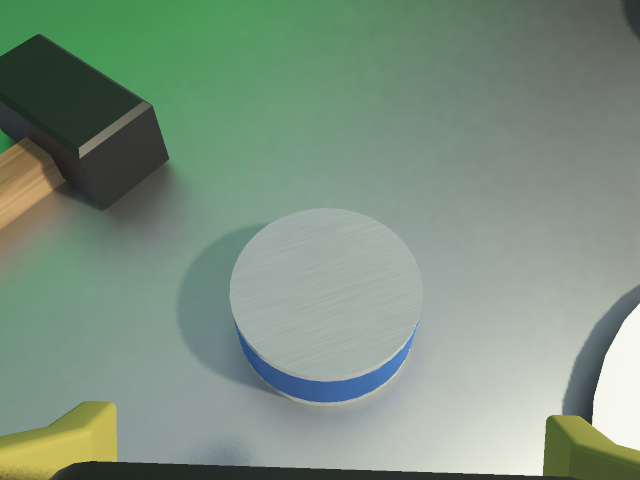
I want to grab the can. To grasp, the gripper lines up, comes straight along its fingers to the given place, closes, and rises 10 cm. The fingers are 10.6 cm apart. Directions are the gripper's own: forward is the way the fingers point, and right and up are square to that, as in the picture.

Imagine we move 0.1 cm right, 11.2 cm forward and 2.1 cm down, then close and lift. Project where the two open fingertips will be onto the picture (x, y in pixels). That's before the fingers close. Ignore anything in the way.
(212, 377) and (454, 384)

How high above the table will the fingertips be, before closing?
1.3 cm

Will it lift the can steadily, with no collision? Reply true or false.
false
